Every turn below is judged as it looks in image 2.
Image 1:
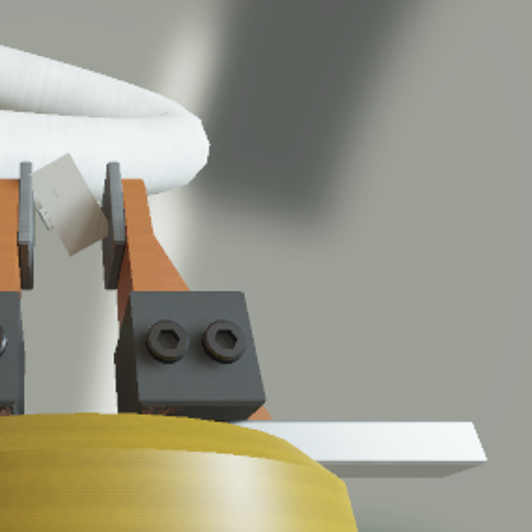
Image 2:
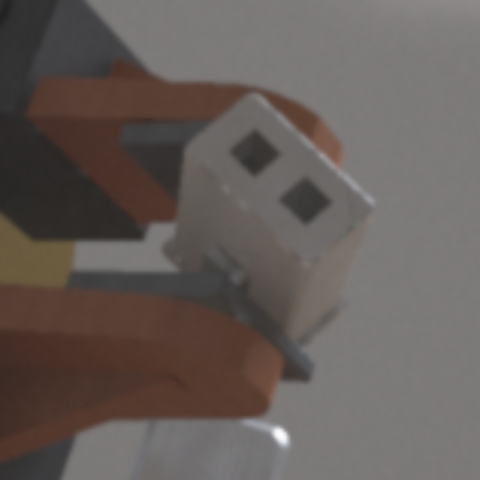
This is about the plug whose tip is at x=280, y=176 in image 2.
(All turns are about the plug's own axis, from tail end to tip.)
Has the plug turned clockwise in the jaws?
Yes
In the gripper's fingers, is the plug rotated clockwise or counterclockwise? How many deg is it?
Clockwise, 29°
